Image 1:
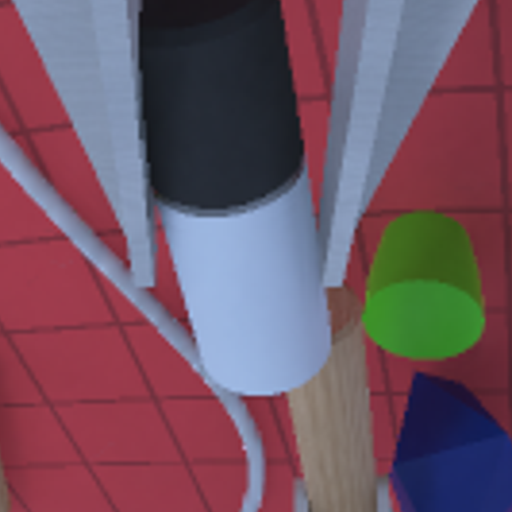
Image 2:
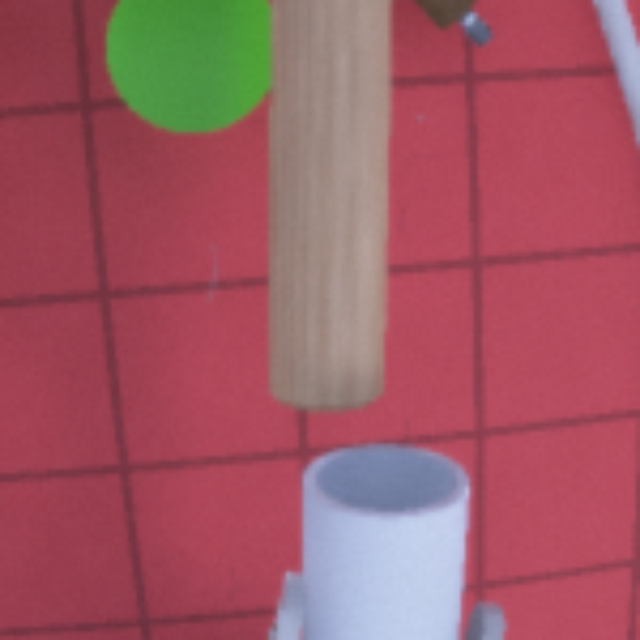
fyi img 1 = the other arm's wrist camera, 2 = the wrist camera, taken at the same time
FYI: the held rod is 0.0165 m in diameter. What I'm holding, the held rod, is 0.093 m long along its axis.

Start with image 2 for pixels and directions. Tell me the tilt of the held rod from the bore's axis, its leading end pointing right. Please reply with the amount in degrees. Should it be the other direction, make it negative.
0
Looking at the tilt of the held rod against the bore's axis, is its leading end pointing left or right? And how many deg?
0 deg
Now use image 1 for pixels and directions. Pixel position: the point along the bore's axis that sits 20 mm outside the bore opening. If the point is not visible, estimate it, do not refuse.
(281, 416)
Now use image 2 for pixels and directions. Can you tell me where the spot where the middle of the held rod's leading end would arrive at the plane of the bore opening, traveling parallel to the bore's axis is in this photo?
(325, 437)
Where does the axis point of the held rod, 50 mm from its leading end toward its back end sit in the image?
(330, 44)
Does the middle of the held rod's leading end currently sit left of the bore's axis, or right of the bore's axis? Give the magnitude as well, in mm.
left, 8.7 mm
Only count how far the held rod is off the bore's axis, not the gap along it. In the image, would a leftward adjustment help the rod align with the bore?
No
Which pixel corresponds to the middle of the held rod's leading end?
(325, 397)
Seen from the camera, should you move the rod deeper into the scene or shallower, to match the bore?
Shallower
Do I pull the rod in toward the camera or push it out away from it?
Pull it in toward the camera, 13.3 mm.
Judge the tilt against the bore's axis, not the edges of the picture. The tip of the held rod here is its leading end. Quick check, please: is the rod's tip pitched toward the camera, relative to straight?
Yes
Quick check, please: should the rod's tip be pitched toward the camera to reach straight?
No
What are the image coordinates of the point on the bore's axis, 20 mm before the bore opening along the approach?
(390, 339)
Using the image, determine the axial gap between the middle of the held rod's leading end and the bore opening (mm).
6.2 mm
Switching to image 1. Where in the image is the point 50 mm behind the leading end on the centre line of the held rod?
(335, 445)
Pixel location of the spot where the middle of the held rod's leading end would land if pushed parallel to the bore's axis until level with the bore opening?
(311, 282)
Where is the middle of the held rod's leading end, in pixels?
(315, 307)
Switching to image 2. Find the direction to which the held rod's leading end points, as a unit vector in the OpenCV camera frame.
[-0.01, 0.99, 0.15]
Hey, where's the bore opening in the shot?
(386, 478)
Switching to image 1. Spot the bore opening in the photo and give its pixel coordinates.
(266, 344)
